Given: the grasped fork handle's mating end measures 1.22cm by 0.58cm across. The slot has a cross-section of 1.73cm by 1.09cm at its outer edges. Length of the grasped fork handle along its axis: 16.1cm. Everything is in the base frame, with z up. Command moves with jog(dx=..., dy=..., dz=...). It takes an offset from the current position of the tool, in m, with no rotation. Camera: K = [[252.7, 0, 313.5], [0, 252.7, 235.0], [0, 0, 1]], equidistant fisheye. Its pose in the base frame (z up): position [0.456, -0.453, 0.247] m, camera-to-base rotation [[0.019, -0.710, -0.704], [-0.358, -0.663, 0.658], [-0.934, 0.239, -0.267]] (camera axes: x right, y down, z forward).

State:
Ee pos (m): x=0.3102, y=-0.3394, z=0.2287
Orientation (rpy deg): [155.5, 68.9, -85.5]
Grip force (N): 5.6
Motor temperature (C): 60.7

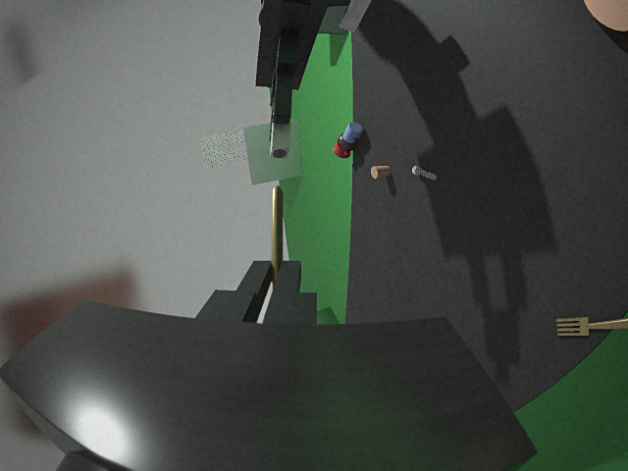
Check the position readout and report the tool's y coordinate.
-0.3394
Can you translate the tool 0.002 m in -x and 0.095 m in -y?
jog(dx=-0.0020, dy=-0.0950, dz=0.0000)
